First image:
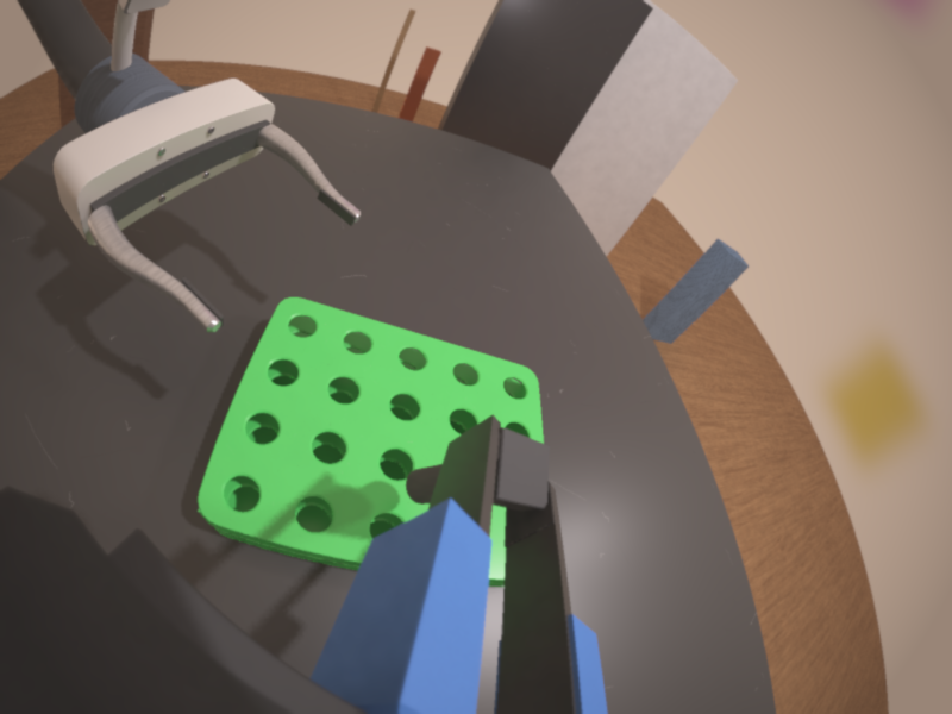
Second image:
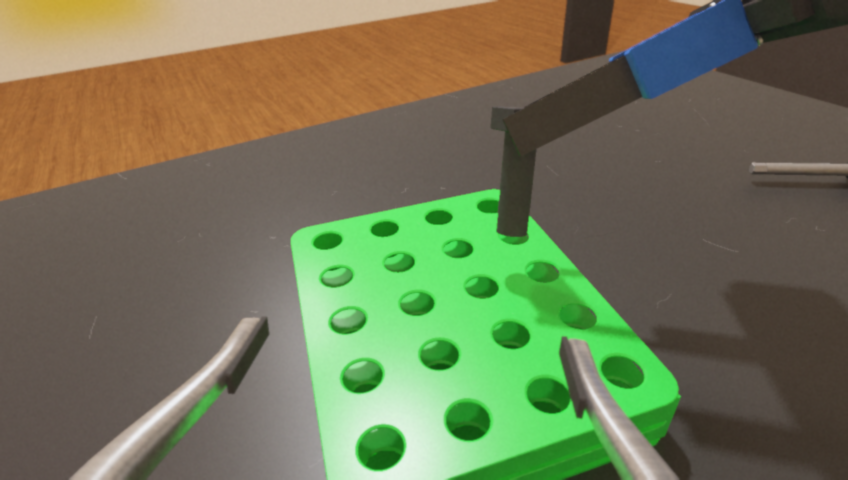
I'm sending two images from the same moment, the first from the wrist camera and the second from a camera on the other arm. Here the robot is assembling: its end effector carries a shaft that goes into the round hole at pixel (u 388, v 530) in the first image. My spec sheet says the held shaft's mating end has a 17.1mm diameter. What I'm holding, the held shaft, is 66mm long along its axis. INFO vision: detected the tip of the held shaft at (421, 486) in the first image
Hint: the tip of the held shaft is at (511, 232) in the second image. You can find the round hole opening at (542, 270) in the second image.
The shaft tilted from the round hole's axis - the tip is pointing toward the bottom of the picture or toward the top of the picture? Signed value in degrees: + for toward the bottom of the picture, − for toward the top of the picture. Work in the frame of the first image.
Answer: -11
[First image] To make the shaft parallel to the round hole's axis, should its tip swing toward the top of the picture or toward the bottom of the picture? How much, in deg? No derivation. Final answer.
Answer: down, 11 deg
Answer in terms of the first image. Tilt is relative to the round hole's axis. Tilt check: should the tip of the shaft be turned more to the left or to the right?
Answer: right
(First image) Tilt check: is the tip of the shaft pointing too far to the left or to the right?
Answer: left
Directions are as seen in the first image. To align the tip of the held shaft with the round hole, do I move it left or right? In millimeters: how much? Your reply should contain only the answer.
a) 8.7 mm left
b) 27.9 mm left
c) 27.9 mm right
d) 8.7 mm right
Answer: a
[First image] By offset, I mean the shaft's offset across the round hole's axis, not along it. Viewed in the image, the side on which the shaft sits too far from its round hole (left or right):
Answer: Right
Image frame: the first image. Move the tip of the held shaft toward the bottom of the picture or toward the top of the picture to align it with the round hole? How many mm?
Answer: down, 17.1 mm
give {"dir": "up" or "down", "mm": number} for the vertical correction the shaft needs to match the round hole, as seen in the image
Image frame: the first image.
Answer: {"dir": "down", "mm": 17.1}
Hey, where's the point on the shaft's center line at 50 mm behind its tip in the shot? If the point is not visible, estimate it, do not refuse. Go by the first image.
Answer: (493, 475)
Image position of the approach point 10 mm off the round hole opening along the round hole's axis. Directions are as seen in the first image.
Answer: (392, 525)
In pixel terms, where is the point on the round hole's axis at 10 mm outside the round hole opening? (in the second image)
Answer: (544, 257)
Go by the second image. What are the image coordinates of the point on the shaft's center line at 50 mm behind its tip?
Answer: (520, 140)
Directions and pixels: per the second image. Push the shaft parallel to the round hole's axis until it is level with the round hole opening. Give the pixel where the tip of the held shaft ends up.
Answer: (509, 269)
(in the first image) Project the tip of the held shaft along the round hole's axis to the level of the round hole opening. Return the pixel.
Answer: (407, 501)
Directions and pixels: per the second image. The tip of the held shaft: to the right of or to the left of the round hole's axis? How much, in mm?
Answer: left, 19.1 mm
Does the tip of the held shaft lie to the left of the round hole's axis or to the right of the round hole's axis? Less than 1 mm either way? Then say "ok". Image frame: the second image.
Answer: left
